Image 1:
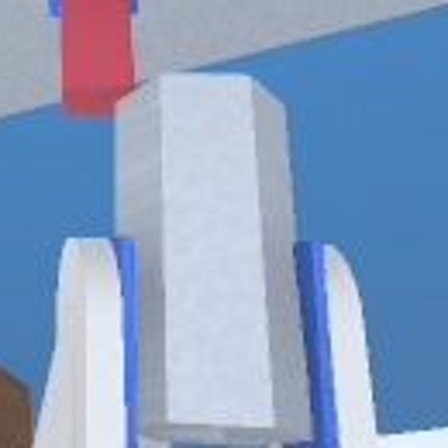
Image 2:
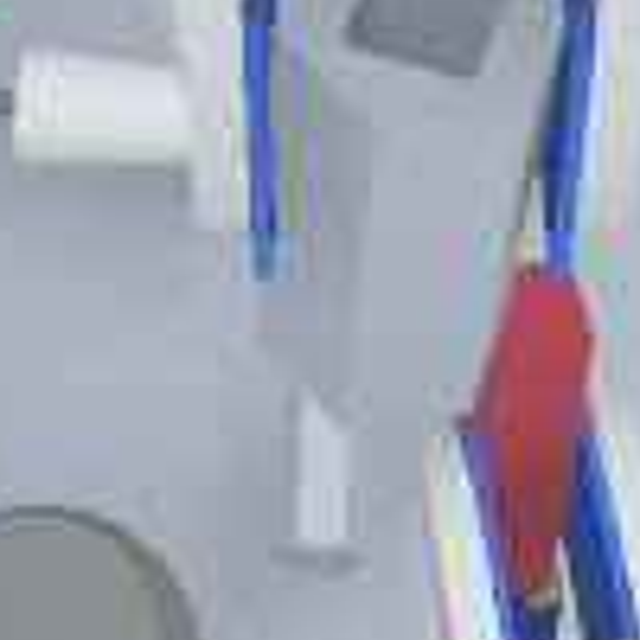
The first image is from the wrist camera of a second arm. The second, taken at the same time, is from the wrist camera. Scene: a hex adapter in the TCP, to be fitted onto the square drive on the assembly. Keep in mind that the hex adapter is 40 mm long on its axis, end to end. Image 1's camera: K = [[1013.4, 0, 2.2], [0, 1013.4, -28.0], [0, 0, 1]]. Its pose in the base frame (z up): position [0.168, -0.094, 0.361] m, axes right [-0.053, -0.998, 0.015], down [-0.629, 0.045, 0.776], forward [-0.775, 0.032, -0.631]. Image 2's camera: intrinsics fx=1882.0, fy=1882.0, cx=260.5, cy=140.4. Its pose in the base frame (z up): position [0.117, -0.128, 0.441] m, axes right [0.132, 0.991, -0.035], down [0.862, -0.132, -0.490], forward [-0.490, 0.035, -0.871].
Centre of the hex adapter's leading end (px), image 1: [199, 102]
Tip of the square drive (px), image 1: [98, 101]
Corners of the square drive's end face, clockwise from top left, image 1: [62, 88], [135, 86], [132, 112], [63, 115]
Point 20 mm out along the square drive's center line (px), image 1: [106, 252]
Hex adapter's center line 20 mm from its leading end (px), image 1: [205, 254]
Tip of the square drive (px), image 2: [529, 308]
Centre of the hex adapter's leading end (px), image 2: [381, 329]
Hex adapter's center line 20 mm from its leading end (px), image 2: [401, 189]
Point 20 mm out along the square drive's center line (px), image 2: [547, 164]
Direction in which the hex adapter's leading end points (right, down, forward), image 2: [-0.03, 0.63, 0.78]
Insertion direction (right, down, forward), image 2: [0.04, 0.64, 0.77]
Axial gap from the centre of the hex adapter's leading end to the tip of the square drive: 0.8 mm
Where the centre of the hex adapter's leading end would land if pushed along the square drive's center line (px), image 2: [381, 334]
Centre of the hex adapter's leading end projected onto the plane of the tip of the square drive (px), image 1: [198, 96]
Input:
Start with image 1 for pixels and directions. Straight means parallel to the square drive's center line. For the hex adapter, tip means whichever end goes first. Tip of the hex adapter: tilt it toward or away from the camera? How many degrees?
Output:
Toward, 2°
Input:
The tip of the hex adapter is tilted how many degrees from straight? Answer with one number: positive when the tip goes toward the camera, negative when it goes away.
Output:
-2°
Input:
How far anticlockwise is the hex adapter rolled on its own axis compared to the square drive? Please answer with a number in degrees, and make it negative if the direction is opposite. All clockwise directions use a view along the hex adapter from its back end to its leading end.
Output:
-29
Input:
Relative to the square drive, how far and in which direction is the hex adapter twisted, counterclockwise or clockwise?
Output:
It's twisted 29° clockwise.
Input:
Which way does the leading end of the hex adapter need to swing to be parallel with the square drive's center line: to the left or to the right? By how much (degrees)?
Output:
4° left
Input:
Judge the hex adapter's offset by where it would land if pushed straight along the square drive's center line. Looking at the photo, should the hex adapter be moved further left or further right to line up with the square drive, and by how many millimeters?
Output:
Further left, 13.2 mm
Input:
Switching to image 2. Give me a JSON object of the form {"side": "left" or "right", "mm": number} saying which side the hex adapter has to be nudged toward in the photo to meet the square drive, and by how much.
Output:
{"side": "right", "mm": 12.6}
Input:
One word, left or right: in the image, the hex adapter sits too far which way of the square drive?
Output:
left
